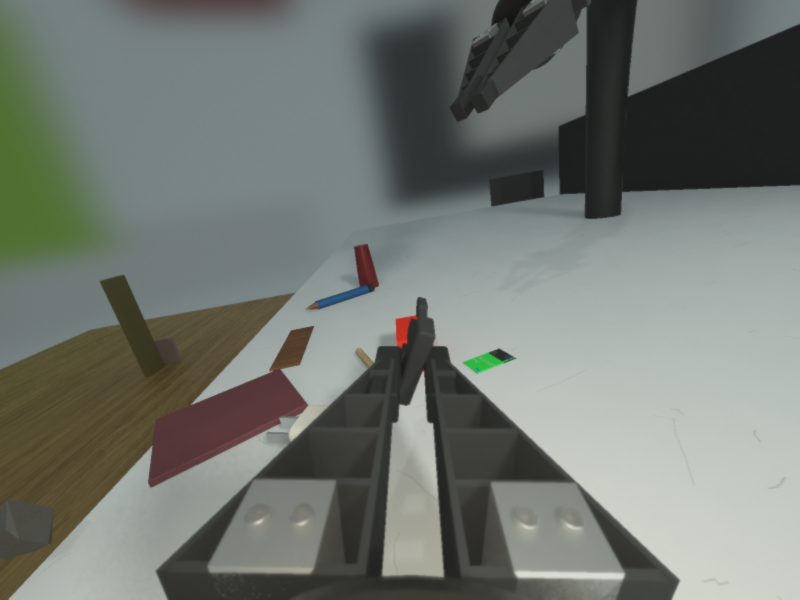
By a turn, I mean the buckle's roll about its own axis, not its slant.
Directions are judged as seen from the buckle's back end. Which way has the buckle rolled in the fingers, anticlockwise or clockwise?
clockwise

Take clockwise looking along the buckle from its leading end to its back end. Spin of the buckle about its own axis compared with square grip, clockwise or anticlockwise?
anticlockwise

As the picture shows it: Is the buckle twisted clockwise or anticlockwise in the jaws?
clockwise
